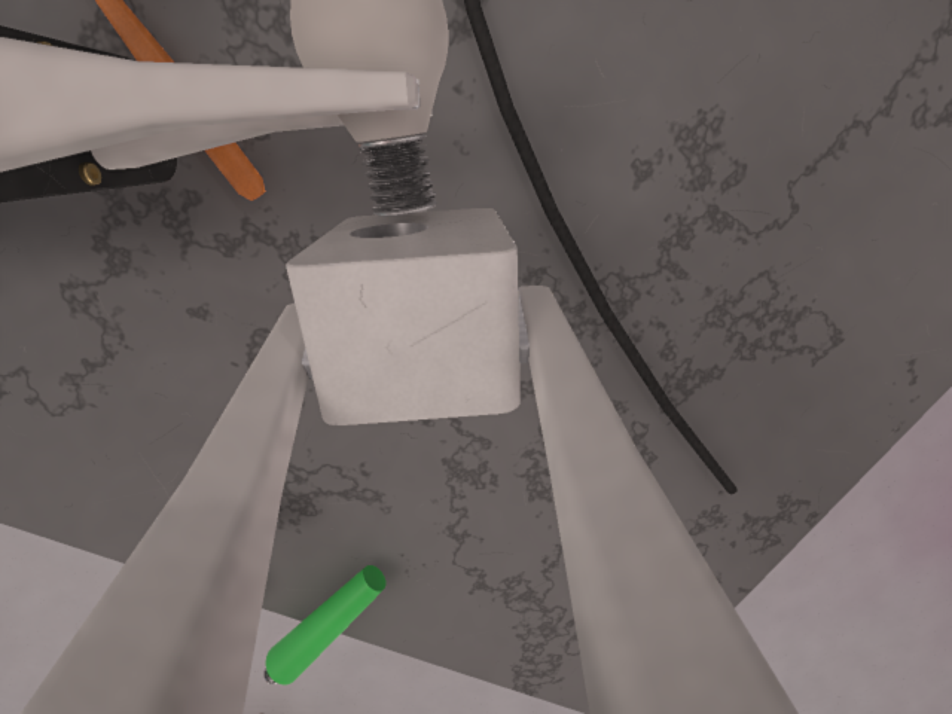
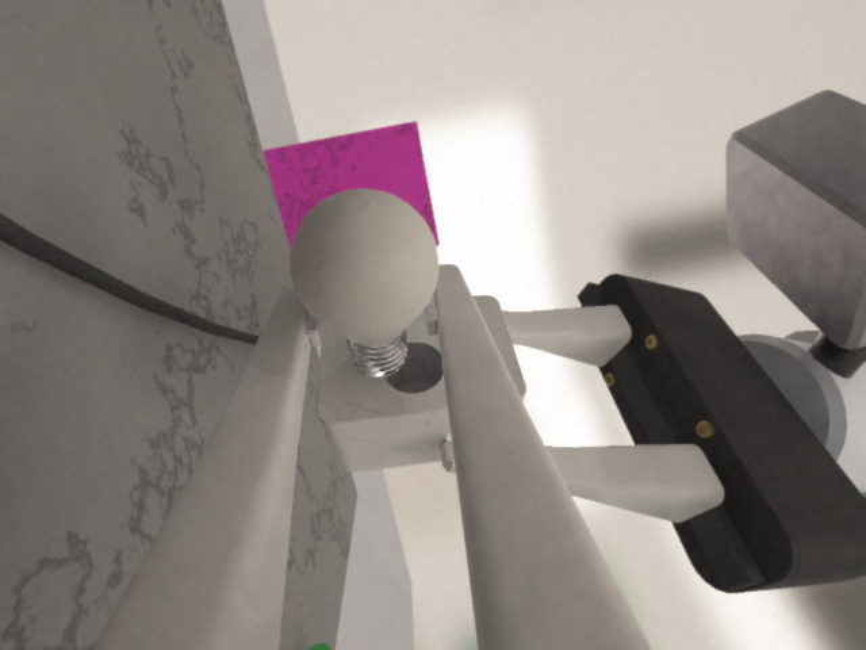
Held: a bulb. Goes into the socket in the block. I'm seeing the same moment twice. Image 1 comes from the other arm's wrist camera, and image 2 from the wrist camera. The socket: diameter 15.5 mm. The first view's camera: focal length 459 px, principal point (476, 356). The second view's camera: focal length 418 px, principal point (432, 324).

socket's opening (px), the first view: (389, 230)
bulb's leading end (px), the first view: (405, 209)
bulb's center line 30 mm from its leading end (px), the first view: (373, 39)
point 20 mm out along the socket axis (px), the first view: (374, 116)
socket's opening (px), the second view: (413, 366)
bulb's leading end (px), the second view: (379, 355)
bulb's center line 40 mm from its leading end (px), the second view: (360, 225)
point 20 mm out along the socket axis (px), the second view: (407, 311)
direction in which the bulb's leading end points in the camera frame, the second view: [-0.02, 0.61, 0.79]
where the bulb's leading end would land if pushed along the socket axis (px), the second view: (380, 361)
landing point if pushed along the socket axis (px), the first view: (407, 222)

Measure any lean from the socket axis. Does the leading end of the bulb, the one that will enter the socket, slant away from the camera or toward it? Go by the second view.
away

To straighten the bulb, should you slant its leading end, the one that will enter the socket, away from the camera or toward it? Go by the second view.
toward

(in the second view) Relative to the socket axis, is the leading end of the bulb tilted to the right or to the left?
left

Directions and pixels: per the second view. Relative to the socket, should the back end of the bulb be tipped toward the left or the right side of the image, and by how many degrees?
Toward the left side, 2.4 degrees

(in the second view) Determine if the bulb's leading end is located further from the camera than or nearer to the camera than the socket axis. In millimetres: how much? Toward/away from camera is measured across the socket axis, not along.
further, 3.3 mm
